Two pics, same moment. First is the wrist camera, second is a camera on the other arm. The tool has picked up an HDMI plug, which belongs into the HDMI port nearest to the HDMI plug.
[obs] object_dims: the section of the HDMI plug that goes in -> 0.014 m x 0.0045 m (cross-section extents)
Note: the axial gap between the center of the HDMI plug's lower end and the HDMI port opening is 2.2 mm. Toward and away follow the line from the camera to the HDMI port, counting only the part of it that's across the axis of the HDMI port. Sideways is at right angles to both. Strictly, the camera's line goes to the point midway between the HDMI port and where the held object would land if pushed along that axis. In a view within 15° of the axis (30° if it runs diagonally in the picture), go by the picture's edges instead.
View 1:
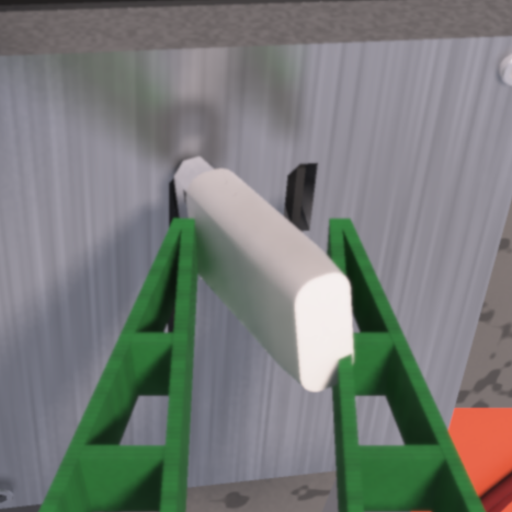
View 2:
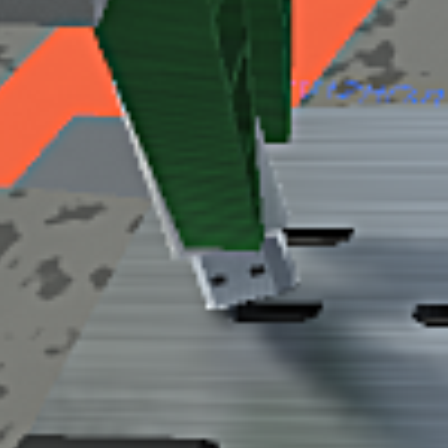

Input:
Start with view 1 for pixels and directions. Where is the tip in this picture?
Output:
(190,199)
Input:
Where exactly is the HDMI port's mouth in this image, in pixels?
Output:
(183,206)
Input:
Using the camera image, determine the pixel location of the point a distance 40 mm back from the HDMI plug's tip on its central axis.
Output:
(318,326)
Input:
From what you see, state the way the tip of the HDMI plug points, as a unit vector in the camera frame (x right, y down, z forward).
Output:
[-0.45, -0.37, 0.81]
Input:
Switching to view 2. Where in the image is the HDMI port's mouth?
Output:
(273,312)
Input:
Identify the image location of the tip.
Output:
(252,297)
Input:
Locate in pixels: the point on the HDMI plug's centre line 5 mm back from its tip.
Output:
(241,265)
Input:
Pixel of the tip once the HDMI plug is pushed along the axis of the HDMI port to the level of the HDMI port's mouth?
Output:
(255,309)
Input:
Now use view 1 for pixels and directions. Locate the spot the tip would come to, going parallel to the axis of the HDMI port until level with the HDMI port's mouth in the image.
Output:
(188,191)
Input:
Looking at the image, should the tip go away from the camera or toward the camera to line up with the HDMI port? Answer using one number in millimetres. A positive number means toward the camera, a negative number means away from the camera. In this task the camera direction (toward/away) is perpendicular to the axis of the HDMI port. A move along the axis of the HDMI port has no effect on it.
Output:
-3
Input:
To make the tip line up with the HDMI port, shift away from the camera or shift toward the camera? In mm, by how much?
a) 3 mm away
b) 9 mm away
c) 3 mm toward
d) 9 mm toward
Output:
a
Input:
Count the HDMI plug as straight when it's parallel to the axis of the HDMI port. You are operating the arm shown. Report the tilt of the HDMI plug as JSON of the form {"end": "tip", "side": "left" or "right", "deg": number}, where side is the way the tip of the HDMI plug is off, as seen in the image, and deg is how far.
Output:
{"end": "tip", "side": "left", "deg": 18}
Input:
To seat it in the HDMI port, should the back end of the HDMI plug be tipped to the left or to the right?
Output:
left
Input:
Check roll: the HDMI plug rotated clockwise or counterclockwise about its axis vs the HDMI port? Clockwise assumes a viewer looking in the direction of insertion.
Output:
Counterclockwise
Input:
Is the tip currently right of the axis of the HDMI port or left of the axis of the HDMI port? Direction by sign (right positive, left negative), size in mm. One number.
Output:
1
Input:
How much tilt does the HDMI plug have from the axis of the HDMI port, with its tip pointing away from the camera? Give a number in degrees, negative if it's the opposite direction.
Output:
12
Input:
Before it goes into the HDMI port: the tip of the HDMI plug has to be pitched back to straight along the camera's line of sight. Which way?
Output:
Toward the lens
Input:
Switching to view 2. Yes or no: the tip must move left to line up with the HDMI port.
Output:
No
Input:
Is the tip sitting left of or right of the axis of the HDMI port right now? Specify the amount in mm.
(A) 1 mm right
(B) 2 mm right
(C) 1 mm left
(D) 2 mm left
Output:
D
